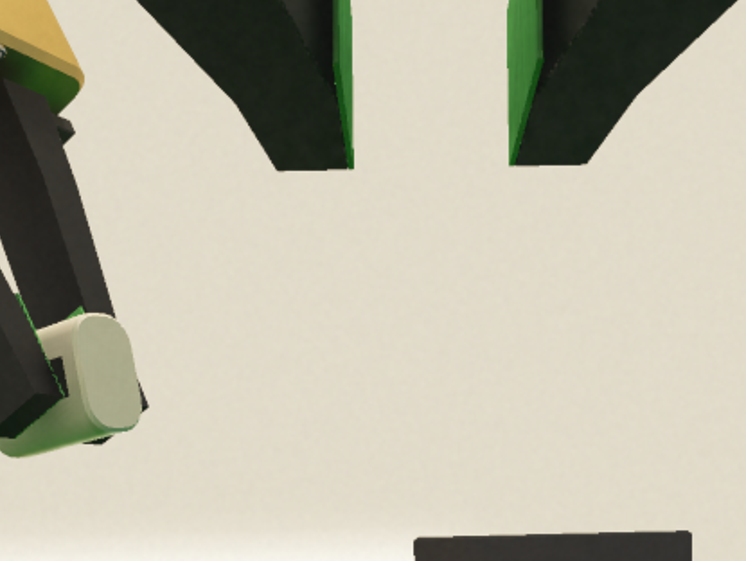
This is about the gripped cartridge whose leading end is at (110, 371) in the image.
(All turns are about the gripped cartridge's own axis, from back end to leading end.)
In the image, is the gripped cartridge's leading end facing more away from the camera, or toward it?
toward

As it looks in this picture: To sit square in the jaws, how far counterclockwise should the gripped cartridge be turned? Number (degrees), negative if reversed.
-5

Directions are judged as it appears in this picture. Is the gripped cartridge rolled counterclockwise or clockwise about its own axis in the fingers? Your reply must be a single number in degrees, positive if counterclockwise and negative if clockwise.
5

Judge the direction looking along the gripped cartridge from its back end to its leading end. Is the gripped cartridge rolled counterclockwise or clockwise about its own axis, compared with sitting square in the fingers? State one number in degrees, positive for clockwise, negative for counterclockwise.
5
